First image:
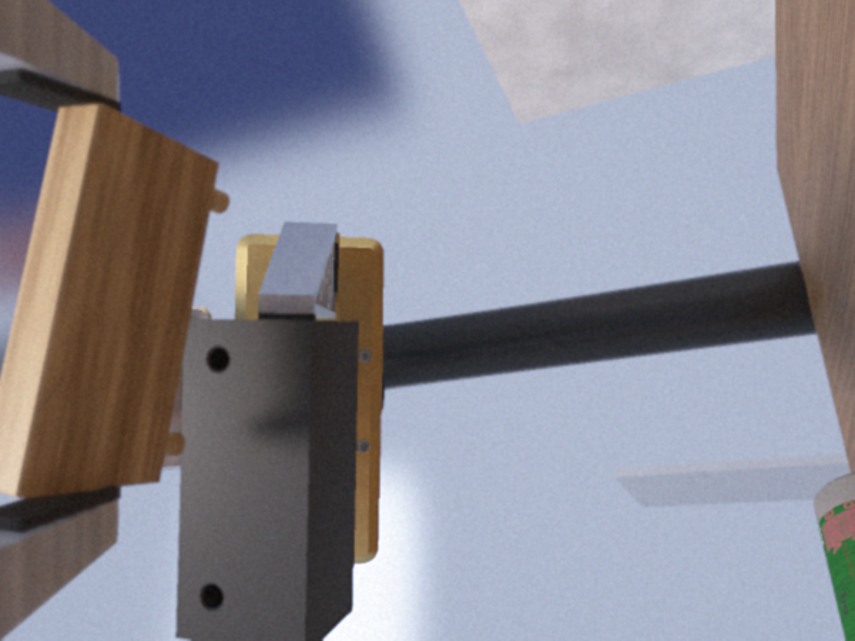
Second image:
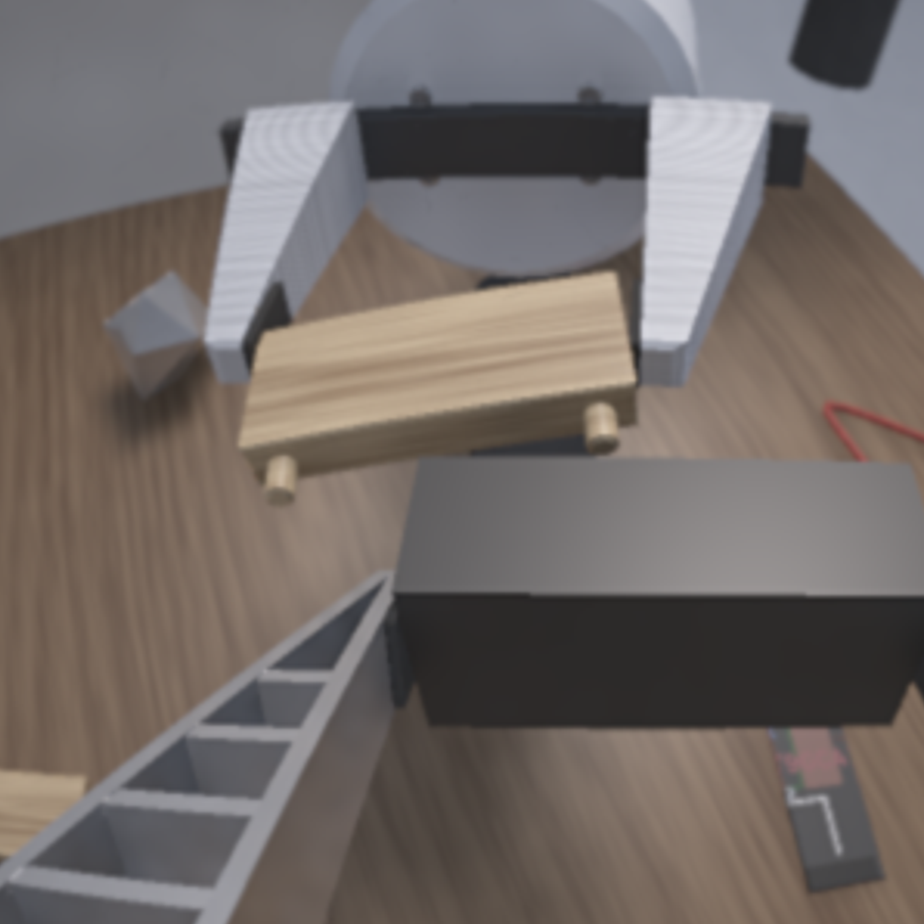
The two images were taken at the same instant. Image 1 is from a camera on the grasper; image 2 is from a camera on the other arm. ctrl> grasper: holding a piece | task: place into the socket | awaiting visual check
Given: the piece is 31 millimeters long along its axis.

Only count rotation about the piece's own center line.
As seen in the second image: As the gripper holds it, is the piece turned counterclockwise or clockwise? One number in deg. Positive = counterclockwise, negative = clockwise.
5
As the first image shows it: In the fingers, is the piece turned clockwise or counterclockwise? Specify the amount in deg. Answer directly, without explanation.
Clockwise, 5°
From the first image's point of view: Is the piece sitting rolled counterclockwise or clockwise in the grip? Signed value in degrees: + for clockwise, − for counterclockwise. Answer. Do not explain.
5
